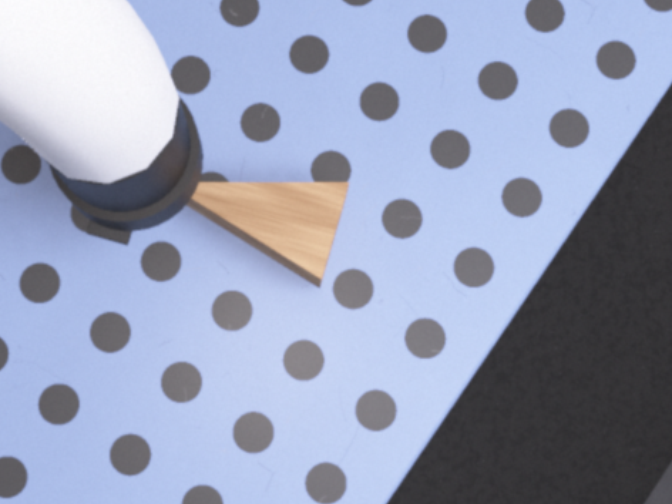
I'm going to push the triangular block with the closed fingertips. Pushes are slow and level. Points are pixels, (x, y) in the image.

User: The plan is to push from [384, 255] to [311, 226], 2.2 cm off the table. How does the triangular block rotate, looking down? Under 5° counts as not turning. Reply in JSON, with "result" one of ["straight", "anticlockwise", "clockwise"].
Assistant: {"result": "straight"}
